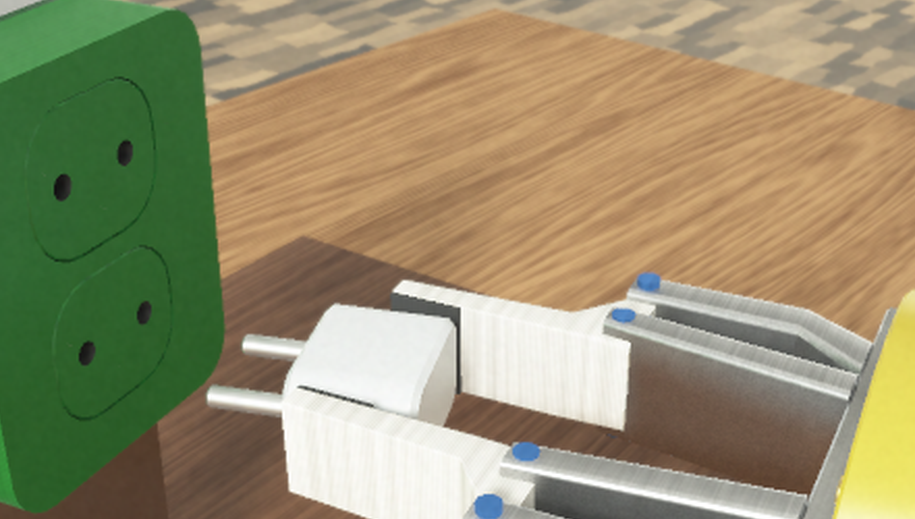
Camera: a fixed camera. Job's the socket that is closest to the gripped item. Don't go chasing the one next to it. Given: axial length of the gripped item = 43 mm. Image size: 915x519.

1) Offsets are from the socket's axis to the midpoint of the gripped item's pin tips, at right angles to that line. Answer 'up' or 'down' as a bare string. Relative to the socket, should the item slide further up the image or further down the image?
up

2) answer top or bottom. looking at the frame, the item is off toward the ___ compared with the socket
bottom

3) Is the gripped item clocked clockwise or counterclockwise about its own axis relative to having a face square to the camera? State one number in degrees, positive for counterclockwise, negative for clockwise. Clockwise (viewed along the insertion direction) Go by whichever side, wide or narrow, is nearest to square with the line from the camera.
35

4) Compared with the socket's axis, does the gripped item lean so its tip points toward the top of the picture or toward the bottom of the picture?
down

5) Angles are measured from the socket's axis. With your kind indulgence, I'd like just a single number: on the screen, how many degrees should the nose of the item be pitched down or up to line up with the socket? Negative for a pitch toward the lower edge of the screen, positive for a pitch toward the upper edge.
+7°

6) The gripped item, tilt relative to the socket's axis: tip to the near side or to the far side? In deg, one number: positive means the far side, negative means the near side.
-10

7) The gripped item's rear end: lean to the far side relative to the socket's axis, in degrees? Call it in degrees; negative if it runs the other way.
10

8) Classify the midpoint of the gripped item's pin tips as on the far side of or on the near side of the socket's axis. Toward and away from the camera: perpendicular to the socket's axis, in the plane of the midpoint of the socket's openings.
far side

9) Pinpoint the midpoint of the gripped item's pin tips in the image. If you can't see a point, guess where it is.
[227, 369]

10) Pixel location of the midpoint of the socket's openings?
[116, 332]

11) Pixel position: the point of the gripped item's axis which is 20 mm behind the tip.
[324, 382]

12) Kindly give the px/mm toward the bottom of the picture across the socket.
4.9

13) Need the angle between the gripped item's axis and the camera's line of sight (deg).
69

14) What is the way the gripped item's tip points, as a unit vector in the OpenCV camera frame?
[-0.97, -0.13, 0.21]

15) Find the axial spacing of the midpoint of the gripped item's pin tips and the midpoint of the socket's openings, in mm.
27

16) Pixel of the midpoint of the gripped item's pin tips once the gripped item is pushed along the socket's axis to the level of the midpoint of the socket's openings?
[117, 339]
